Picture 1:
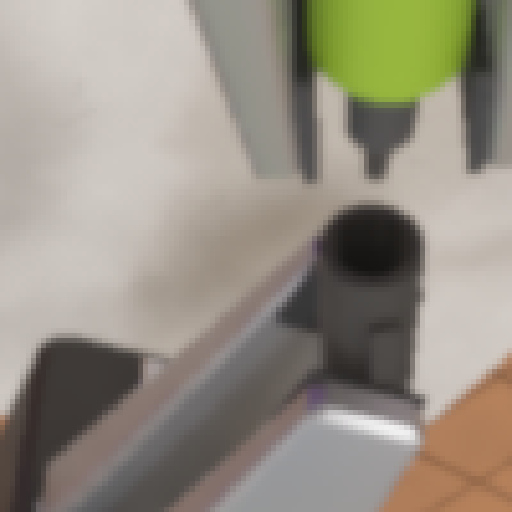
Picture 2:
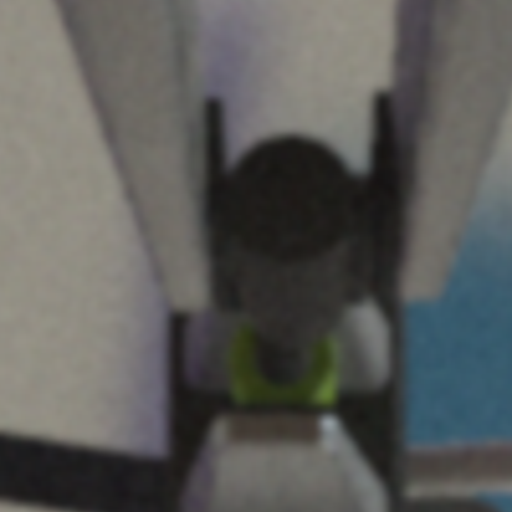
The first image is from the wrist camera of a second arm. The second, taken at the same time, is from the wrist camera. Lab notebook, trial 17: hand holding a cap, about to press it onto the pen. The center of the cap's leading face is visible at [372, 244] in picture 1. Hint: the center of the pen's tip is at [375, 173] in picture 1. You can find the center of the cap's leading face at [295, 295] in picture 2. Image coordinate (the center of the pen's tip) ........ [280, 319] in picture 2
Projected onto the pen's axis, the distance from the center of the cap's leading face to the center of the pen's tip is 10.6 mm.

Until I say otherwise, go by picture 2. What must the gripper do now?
Shift the cap 2 mm to the left. Then guide it straight on.

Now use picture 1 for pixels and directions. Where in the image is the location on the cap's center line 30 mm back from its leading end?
[367, 370]

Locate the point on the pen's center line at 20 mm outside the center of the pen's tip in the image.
[366, 275]

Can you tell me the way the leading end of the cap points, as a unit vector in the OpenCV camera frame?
[0.01, -0.45, -0.89]

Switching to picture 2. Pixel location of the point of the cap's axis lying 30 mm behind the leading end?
[290, 213]

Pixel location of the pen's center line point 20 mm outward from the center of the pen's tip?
[277, 269]

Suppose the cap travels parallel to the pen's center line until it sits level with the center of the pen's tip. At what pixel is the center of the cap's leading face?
[295, 320]

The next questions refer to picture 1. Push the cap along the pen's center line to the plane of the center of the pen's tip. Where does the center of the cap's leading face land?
[377, 188]

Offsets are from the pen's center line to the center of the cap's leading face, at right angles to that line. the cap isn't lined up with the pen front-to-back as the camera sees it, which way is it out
forward, toward the camera

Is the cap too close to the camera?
Yes.
